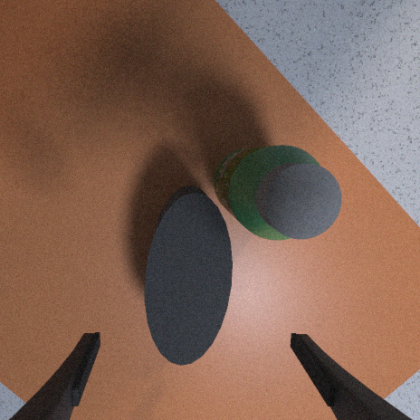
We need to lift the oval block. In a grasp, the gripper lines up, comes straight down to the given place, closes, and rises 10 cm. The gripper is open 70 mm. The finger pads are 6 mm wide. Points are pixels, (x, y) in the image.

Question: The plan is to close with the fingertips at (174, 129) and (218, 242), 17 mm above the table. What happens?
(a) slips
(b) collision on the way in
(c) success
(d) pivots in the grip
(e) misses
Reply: b
